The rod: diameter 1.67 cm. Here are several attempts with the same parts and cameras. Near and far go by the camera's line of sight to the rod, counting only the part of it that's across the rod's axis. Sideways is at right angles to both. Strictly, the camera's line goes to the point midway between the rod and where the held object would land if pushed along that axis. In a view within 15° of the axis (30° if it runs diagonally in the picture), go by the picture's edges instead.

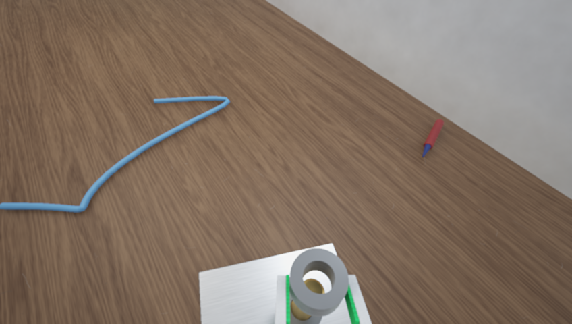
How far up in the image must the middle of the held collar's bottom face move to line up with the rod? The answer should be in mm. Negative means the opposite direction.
0.0
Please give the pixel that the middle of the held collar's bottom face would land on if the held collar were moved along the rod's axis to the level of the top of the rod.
(313, 290)
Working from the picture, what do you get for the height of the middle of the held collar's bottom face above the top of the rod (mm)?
10.4

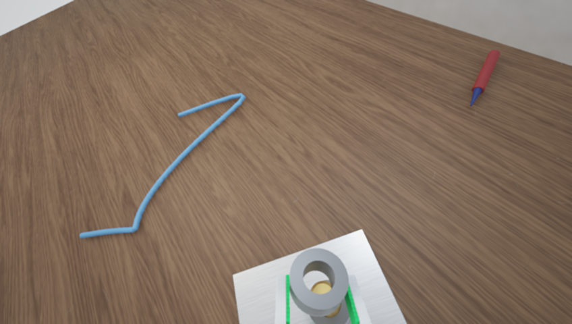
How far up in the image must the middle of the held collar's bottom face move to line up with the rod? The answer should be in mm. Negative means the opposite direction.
-4.4
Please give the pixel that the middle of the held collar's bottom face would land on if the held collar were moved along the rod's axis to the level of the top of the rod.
(317, 287)
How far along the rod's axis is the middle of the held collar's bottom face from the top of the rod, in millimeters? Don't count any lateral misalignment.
Can't tell exactly when looking along the axis: roughly 0 to 13 mm. A side view would help.

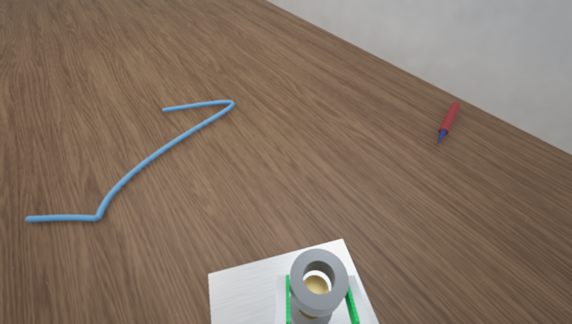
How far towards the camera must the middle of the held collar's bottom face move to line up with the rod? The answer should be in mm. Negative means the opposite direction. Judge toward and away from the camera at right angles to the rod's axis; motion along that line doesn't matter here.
0.2
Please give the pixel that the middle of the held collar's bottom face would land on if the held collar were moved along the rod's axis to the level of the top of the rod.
(315, 287)
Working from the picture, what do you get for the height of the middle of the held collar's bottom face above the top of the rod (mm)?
2.6

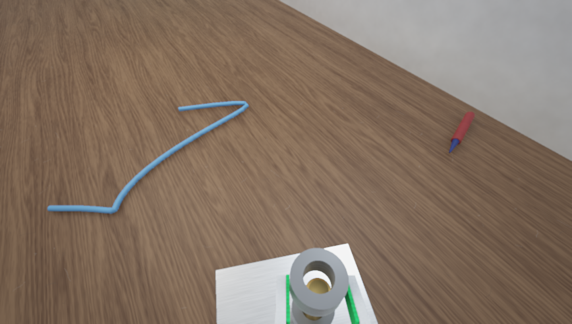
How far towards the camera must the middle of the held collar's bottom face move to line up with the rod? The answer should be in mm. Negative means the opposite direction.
-1.0
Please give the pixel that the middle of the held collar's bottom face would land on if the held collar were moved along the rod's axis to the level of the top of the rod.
(315, 290)
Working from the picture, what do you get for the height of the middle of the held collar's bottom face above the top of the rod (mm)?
8.9

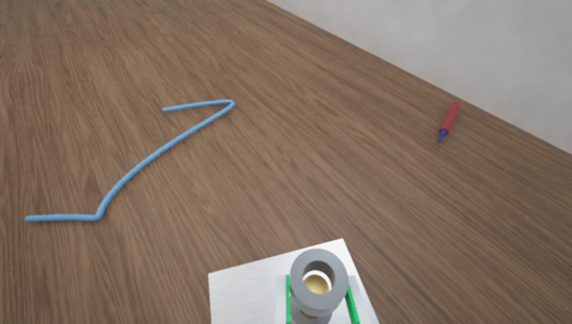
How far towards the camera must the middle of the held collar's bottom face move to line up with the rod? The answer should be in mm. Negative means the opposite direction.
0.0
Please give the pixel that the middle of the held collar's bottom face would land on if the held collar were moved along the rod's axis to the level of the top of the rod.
(315, 287)
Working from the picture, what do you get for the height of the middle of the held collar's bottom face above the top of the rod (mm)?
2.2

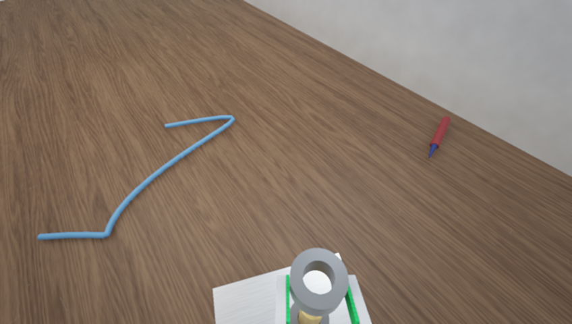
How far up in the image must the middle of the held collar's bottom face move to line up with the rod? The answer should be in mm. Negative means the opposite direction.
-4.2
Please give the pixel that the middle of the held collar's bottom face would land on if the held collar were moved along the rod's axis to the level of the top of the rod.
(312, 298)
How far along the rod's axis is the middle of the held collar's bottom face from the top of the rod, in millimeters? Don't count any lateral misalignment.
Can't tell exactly when looking along the axis: roughly 15 to 36 mm. A side view would help.

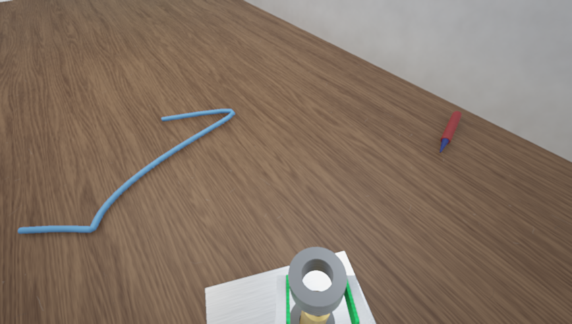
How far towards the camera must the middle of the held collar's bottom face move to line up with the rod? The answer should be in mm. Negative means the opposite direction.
9.2
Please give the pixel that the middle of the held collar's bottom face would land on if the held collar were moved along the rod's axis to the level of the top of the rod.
(316, 286)
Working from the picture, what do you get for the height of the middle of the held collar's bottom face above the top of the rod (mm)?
1.3

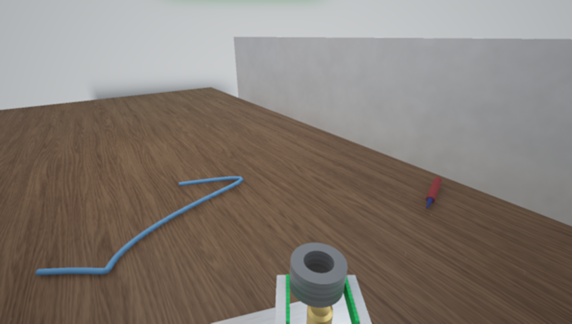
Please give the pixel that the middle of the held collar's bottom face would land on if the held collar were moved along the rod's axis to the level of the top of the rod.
(314, 307)
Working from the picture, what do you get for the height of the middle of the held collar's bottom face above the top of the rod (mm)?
21.1
